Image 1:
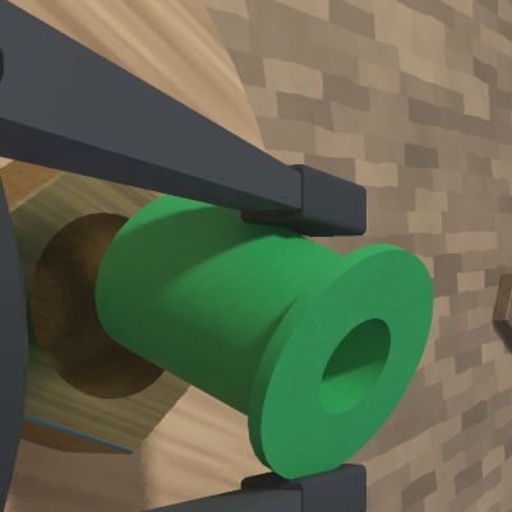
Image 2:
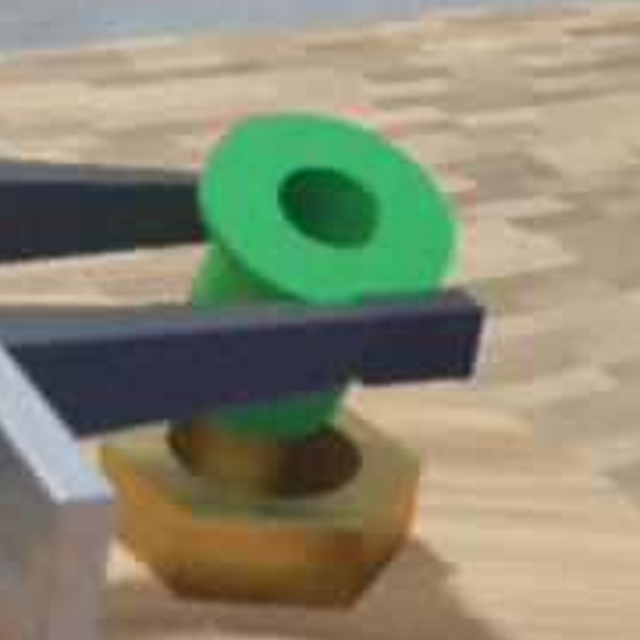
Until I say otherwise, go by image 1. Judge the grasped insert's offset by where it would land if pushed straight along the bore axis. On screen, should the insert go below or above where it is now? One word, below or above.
below
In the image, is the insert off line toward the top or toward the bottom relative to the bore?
Toward the top
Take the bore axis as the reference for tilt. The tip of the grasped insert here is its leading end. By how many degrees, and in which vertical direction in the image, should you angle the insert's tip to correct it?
25° down
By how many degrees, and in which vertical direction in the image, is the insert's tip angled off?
25° up
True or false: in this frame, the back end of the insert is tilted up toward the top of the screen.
False
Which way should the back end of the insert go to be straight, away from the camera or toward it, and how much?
Away from the camera, 4 degrees.
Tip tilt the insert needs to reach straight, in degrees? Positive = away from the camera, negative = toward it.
-4°
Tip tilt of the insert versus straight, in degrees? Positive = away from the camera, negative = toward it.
+4°
